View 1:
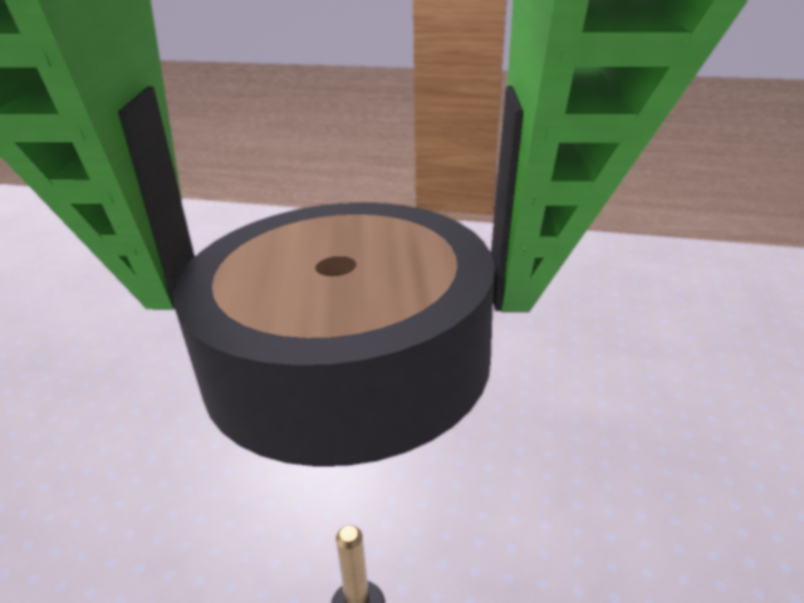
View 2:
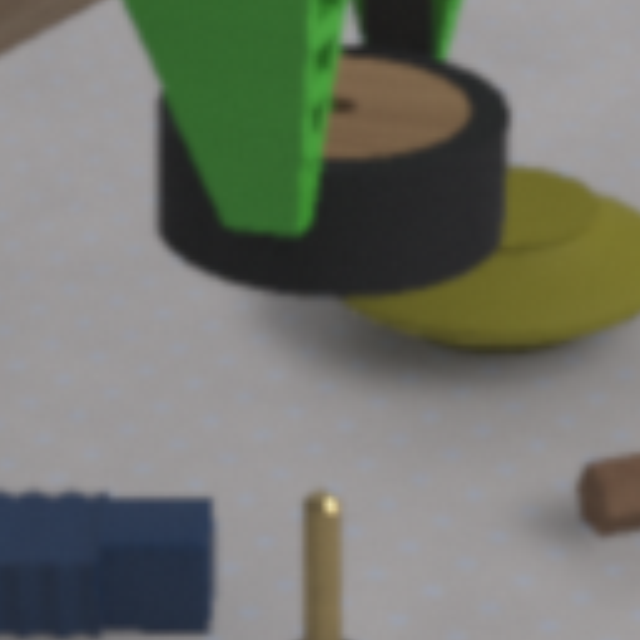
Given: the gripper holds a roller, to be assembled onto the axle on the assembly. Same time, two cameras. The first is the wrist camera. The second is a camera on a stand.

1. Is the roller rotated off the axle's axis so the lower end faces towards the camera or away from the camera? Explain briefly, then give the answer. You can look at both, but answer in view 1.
Lower end at x=348, y=361
10 mm back along its center line: x=341, y=312
If it were straight, that would be at x=343, y=313
The difference has a component of 1.4 px away from the camera
At about 3.62 px/mm, that's 1.4 / 3.62 = 0.4 mm
Its rear end leans asin(0.4 / 10) = 2° that way, so its lower end points towards the camera
Answer: Towards
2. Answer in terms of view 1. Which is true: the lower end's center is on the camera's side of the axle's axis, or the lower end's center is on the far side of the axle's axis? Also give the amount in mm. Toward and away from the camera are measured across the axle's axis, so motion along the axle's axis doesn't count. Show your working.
View 1: lower end at x=348, y=361, axle at x=348, y=533
View 2: lower end at x=328, y=229, axle at x=321, y=495
Let g be the gap along the axis, d the offset away from view 1's camera, and s the offset to the right in view 1
s ≈ 3.4 mm
In view 1 it looks 27.1 mm out along the axis: 0.57 g + 0.82 d - 0.02 s = 27.1
In view 2 it looks 37.1 mm out along the axis: 0.88 g - 0.09 d - 0.47 s = 37.1
Solving: g = 44.2 mm, d = 2.4 mm
Answer: Far side, 2.4 mm
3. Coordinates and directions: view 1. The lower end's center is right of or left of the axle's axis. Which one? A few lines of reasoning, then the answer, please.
Lower end at x=348, y=361, axle at x=348, y=533
Gap along the axis ≈ 44.3 mm
Pushed straight on, it lands at x=364, y=521
Its miss has a component of 16.6 px right
Scale that way ≈ 4.82 px/mm
Offset = 16.6 / 4.82 = 3.4 mm
Answer: Right
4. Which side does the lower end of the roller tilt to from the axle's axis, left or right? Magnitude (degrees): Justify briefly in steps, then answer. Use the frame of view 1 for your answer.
Lower end at x=348, y=361
10 mm back along its center line: x=341, y=312
If it were straight, that would be at x=343, y=313
The difference has a component of 1.3 px left
At about 6.27 px/mm, that's 1.3 / 6.27 = 0.2 mm
Its rear end leans asin(0.2 / 10) = 1° that way, so its lower end points right
Answer: Right, 1°
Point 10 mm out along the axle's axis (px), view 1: x=344, y=503
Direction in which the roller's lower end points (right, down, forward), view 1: [0.05, 0.84, 0.54]
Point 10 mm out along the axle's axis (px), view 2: x=320, y=434
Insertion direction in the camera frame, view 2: [0.05, 0.90, 0.44]
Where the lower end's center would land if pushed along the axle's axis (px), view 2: x=332, y=508
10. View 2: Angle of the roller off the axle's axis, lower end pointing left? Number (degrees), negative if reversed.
2
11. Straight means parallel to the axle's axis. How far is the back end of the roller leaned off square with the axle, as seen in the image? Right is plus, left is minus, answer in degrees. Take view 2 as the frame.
2°
